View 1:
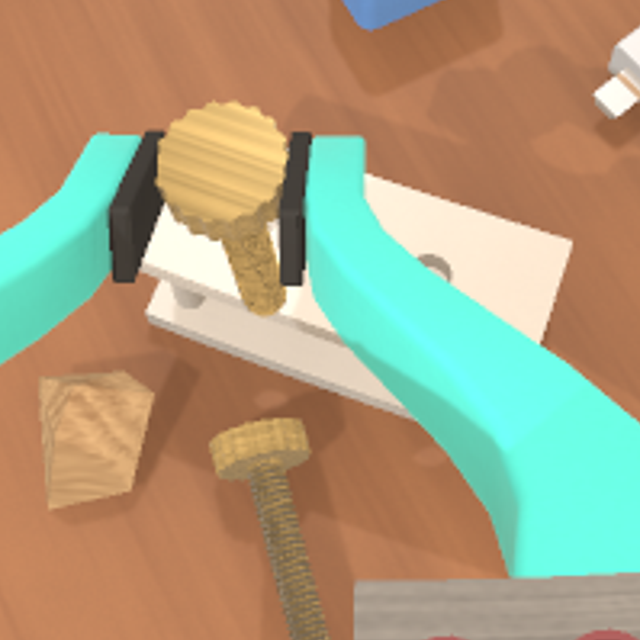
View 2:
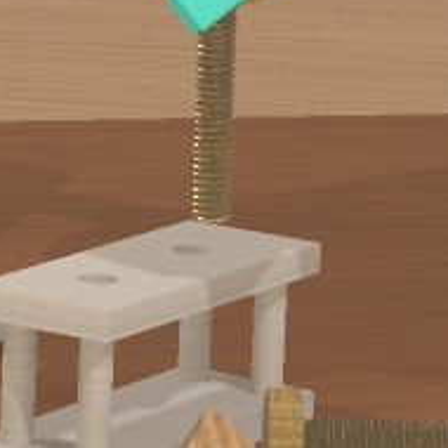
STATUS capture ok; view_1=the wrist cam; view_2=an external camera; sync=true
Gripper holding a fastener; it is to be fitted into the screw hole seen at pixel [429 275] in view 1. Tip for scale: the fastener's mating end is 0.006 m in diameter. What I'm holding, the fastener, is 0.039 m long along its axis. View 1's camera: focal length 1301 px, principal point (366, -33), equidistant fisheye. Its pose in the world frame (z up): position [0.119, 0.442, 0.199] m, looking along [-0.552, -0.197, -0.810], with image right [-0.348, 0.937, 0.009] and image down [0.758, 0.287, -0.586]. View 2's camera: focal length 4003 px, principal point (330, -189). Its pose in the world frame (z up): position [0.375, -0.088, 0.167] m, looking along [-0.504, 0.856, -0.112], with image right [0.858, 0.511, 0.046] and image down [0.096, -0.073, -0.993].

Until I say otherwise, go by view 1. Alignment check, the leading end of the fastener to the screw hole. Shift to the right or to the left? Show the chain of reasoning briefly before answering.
Tip at (265, 296), screw hole at (429, 275)
Gap along the axis ≈ 10.2 mm
Pushed straight in, it lands at (269, 323)
Its miss has a component of 160.2 px to the left
Scale that way ≈ 7.2 px/mm
Offset = 160.2 / 7.2 = 22.2 mm
Answer: right
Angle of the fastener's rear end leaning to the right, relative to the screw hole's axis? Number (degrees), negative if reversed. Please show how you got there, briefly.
Tip at (265, 296)
30 mm back along its center line: (232, 197)
If it were straight, that would be at (248, 197)
The difference has a component of 16.0 px to the left
At about 8.99 px/mm, that's 16.0 / 8.99 = 1.8 mm
Its rear end leans asin(1.8 / 30) = 3° that way, so its tip points to the right
Answer: -3
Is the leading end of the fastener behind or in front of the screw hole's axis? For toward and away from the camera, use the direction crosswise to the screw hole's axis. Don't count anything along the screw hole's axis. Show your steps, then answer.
View 1: tip at (265, 296), screw hole at (429, 275)
View 2: tip at (211, 218), screw hole at (191, 249)
Let g be the gap along the axis, d the offset away from view 1's camera, and s the offset to the right in view 1
s ≈ -22.3 mm
In view 1 it looks -5.8 mm out along the axis: 0.38 g + 0.91 d + 0.15 s = -5.8
In view 2 it looks 4.8 mm out along the axis: 0.98 g + 0.04 d + 0.22 s = 4.8
Solving: g = 10.2 mm, d = -7.0 mm
Answer: in front
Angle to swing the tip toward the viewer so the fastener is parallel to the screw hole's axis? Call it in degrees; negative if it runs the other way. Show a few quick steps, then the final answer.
Tip at (265, 296)
30 mm back along its center line: (232, 197)
If it were straight, that would be at (248, 197)
The difference has a component of 0.1 px toward the viewer
At about 8.1 px/mm, that's 0.1 / 8.1 = 0.0 mm
Its rear end leans asin(0.0 / 30) = 0° that way
Answer: 0
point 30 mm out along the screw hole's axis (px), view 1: (442, 180)
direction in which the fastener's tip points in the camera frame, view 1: [0.05, 0.58, 0.81]
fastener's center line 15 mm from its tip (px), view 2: (214, 120)
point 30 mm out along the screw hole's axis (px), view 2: (199, 59)
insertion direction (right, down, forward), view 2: [-0.05, 0.99, 0.11]
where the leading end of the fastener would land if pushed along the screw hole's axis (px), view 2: (208, 285)
